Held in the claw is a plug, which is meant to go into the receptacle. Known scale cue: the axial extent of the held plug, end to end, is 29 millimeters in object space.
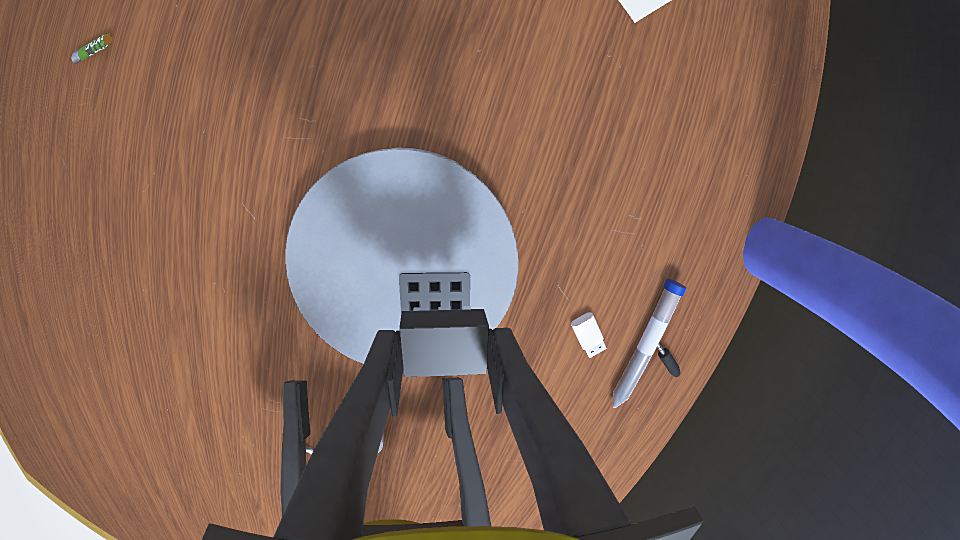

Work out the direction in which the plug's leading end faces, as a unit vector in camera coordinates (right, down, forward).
[-0.12, -0.35, 0.93]
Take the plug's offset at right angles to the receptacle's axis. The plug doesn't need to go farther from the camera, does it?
Yes, it does.
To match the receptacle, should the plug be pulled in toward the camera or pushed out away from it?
Pushed out
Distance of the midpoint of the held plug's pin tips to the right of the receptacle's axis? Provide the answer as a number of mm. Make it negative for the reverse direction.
4.1
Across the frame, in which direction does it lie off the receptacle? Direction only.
right
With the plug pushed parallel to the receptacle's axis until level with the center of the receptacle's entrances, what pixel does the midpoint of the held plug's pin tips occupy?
(442, 294)
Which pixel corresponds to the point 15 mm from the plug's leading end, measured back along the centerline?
(443, 336)
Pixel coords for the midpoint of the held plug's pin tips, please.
(442, 320)
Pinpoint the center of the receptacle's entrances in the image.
(435, 296)
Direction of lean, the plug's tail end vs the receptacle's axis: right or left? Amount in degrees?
2 deg right
